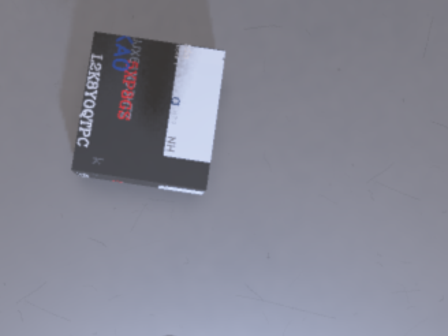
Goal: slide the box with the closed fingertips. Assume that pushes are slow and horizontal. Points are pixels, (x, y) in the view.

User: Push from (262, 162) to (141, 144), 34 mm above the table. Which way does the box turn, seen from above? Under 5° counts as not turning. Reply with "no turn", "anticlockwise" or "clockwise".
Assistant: clockwise
